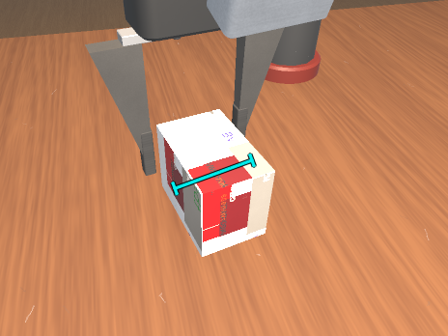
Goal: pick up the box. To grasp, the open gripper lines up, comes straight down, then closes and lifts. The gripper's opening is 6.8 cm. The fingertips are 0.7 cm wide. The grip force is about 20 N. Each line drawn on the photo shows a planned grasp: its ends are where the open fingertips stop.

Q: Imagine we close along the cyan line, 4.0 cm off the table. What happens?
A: It's held firmly, and lifts cleanly.
